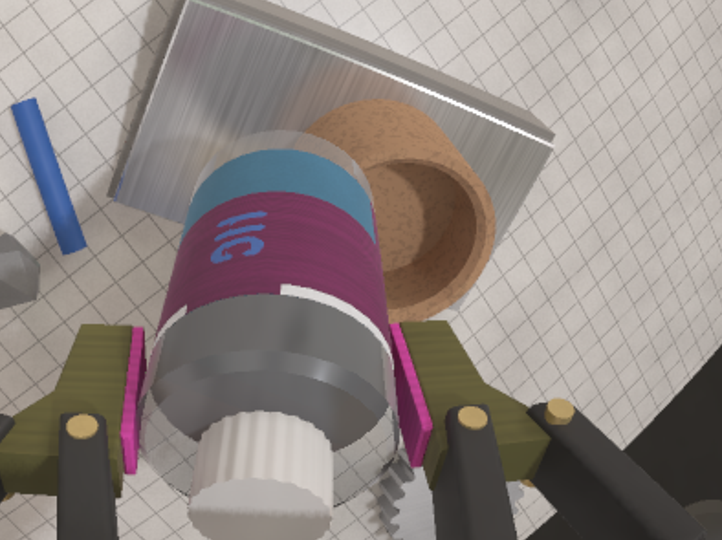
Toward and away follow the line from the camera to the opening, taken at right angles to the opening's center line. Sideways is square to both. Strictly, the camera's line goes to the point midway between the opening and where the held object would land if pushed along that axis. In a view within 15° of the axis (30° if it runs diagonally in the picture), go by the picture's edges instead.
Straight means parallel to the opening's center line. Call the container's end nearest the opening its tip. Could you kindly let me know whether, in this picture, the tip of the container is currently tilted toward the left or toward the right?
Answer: The tip is tilted toward the right.
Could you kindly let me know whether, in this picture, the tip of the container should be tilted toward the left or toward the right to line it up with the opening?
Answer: The tip should be tilted toward the left.
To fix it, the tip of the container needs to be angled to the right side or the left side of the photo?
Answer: It needs to be angled to the left side.
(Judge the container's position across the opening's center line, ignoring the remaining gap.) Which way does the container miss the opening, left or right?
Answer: left
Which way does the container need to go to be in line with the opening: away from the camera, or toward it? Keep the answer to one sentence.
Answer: It needs to go away from the camera.
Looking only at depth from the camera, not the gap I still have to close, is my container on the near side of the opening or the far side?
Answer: It's on the near side.
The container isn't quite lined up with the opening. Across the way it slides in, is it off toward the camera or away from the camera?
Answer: toward
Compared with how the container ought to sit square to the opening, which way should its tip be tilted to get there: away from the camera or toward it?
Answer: Away from the camera
